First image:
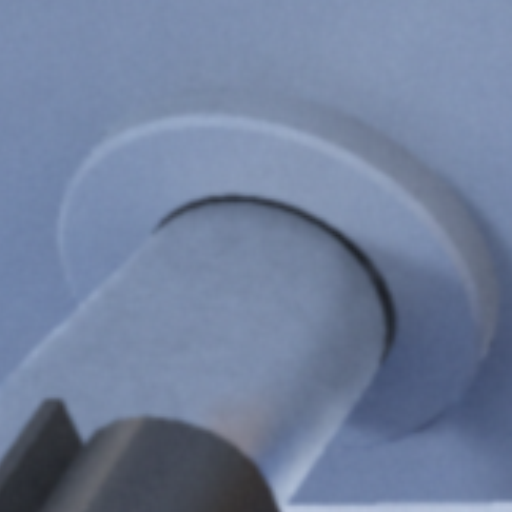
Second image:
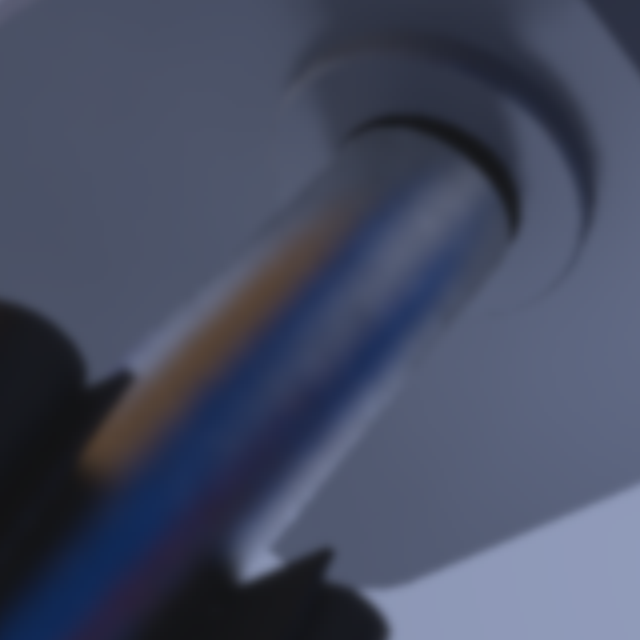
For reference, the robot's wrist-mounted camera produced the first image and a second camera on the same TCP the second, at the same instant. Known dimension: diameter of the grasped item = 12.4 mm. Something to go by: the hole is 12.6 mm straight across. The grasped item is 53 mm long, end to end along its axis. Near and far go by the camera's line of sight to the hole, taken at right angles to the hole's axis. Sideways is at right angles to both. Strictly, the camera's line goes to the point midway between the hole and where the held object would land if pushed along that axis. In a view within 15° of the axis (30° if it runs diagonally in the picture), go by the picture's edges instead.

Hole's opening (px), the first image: x=272, y=297
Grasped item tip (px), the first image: x=260, y=314
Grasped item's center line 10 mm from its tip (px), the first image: x=189, y=399
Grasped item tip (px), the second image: x=424, y=207
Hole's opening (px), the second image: x=429, y=195
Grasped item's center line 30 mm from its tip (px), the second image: x=150, y=503
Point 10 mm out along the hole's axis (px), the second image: x=383, y=276
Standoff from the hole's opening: 1 mm
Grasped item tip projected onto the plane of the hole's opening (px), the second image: x=430, y=196
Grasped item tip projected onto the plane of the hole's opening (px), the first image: x=270, y=297

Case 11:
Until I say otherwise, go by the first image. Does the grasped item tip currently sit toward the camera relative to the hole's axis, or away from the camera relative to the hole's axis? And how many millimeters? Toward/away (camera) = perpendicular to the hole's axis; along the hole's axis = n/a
0 mm

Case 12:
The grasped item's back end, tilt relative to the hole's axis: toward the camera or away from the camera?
Toward

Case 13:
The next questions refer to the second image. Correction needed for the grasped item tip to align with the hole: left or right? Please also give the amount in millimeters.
0 mm
